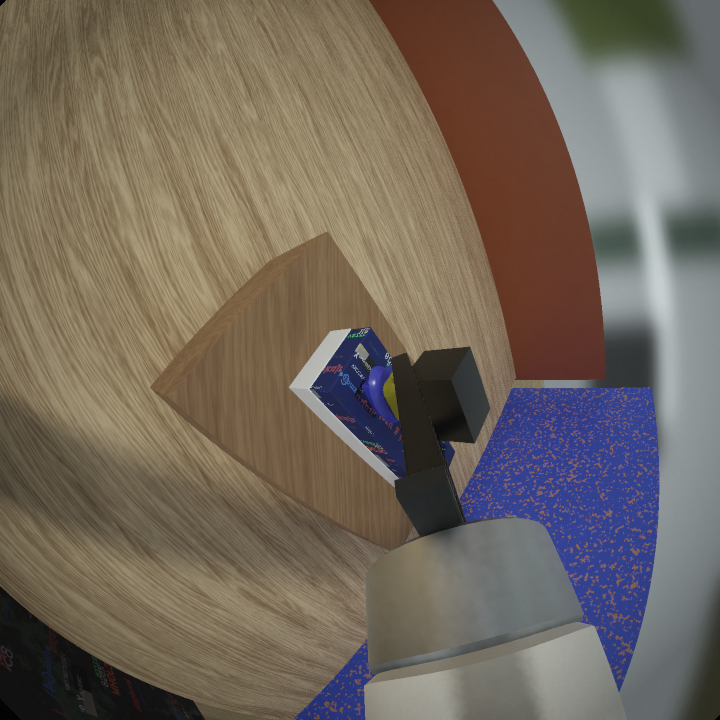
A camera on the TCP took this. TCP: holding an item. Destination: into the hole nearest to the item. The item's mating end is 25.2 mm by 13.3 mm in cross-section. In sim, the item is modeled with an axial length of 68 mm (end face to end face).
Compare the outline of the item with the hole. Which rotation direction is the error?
Clockwise
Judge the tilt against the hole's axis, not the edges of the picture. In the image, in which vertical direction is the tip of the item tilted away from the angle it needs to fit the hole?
Down
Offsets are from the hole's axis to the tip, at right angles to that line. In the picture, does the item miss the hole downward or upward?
It misses upward in the picture.
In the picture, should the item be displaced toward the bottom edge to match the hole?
Yes
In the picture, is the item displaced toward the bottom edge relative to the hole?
No
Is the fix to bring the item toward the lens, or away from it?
Away from the lens, 4 mm.
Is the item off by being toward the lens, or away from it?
Toward the lens, 4 mm.
